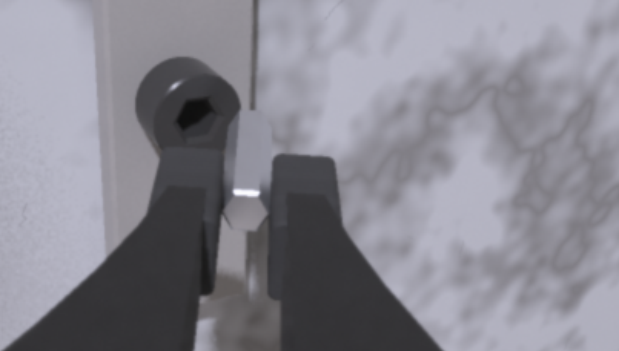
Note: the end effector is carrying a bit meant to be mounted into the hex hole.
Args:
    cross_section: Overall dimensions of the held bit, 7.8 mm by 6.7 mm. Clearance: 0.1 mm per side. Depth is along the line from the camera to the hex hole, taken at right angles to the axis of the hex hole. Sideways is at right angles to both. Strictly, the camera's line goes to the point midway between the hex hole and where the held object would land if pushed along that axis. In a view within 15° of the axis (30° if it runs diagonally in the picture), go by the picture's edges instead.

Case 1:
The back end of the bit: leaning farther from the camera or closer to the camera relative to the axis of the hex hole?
closer
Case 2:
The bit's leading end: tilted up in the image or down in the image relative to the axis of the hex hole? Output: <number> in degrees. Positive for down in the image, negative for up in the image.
-18
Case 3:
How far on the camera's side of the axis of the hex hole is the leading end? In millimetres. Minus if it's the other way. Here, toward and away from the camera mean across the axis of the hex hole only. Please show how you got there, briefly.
Leading end at (250, 126), hex hole at (199, 120)
Gap along the axis ≈ 7.6 mm
Pushed straight in, it lands at (232, 111)
Its miss has a component of 19.3 px farther from the camera
Scale that way ≈ 4.68 px/mm
Offset = 19.3 / 4.68 = 4.1 mm
Answer: -4.1
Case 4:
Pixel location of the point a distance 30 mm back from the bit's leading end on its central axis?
(245, 203)
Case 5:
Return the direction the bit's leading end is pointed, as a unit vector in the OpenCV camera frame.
[0.00, -0.50, 0.87]
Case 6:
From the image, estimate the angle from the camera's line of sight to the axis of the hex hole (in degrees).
31°
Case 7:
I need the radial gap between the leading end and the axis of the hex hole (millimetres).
6.7 mm
